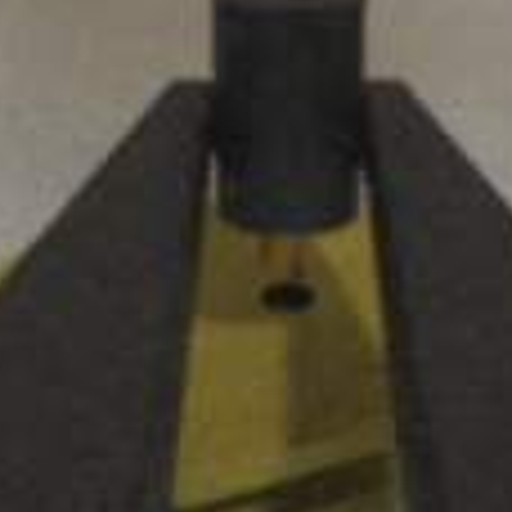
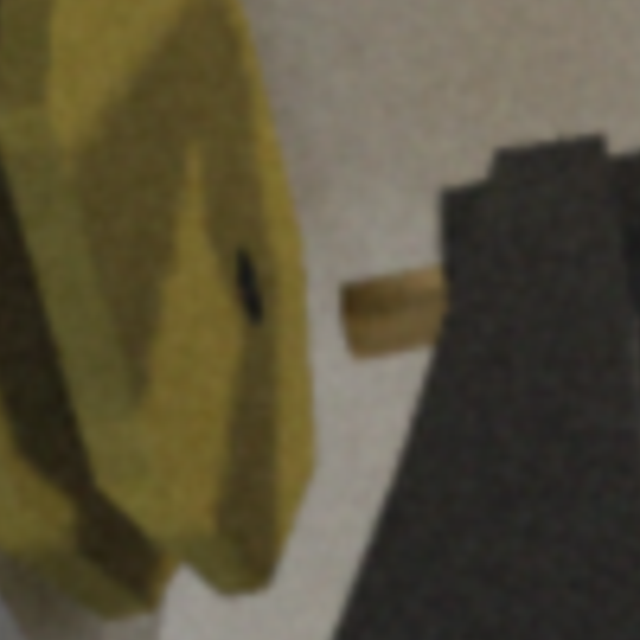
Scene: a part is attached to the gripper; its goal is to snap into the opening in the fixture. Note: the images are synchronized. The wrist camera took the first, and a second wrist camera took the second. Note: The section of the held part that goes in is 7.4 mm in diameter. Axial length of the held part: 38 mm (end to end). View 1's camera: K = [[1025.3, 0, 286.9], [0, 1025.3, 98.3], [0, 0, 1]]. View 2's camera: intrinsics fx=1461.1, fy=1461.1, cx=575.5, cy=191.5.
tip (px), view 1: (288,267)
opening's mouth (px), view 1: (287,297)
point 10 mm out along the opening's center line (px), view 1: (287,235)
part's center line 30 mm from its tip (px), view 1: (288,51)
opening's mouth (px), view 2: (249,286)
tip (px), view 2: (348,322)
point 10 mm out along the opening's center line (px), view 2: (351,266)
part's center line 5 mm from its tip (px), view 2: (402,312)
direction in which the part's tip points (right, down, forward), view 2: [-0.98, 0.20, 0.02]
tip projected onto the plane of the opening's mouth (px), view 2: (241,343)
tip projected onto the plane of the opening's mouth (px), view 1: (288,331)
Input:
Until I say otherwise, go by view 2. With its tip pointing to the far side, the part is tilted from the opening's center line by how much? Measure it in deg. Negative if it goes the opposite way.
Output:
0
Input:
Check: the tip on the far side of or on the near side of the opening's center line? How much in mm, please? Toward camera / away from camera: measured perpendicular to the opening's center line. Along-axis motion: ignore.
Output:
near side, 6.6 mm
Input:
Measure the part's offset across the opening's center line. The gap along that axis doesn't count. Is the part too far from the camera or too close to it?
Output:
Too close to the camera, by 6.6 mm.
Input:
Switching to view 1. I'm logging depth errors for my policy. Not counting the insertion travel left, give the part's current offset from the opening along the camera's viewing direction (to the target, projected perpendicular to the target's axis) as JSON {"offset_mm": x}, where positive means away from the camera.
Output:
{"offset_mm": -8.3}
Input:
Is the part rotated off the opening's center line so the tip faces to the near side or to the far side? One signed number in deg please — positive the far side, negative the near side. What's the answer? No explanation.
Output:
0
